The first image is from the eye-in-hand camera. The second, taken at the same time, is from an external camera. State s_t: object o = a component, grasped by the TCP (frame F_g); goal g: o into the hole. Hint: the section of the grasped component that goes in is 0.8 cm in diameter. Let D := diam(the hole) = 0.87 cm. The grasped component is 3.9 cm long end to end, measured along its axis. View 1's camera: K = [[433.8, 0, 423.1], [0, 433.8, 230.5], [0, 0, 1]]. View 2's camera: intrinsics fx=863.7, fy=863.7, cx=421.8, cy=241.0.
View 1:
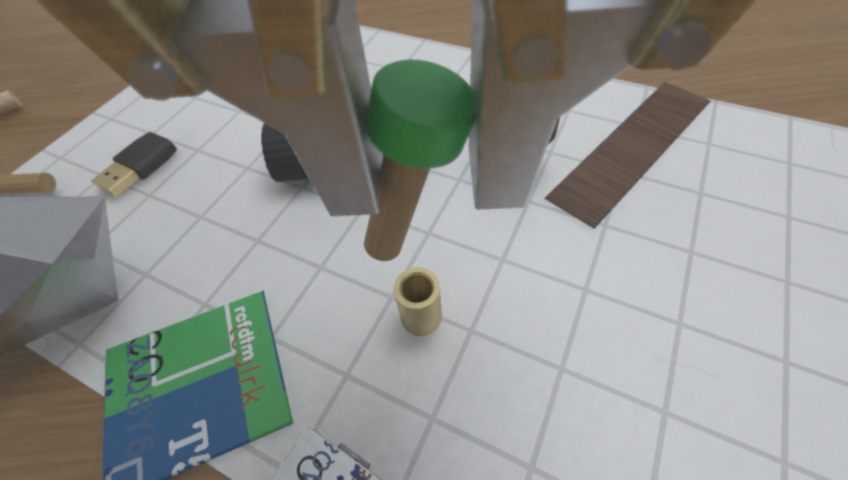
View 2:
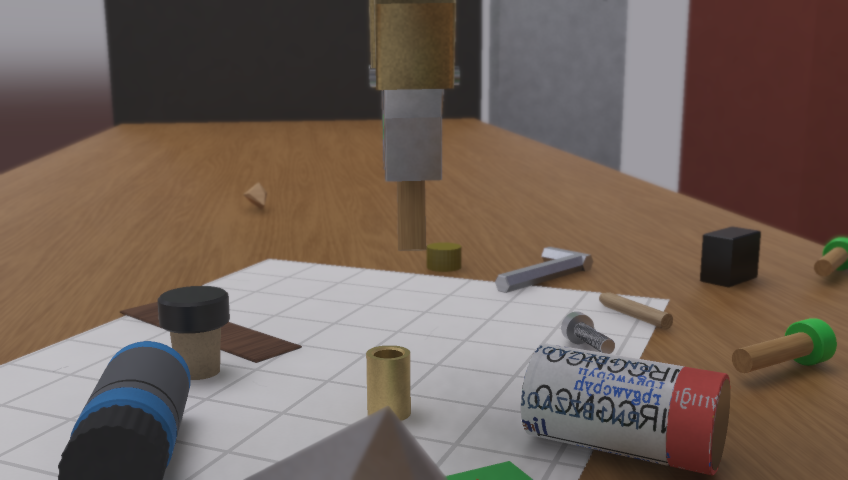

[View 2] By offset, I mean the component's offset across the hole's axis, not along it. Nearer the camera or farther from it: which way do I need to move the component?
Farther from it.
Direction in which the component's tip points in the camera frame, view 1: [-0.23, 0.57, 0.79]
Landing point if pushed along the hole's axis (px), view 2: (412, 357)
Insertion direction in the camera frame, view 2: [0.00, 0.98, 0.21]
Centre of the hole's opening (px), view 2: (388, 352)
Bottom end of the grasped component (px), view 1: (382, 244)
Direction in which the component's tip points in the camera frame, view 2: [0.02, 1.00, -0.08]
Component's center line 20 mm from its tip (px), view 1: (400, 182)
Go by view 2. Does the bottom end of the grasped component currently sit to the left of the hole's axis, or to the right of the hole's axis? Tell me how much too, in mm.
Right, 7.2 mm
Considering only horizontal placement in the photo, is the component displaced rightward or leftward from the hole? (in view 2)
It's displaced rightward.
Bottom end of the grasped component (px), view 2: (412, 250)
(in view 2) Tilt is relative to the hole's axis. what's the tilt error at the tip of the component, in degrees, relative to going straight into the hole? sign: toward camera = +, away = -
+17°
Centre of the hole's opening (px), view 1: (416, 287)
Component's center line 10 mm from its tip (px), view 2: (411, 215)
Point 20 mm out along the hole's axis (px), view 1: (410, 247)
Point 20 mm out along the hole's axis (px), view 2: (387, 287)
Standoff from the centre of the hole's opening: 32.0 mm
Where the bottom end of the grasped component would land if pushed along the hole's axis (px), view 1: (399, 311)
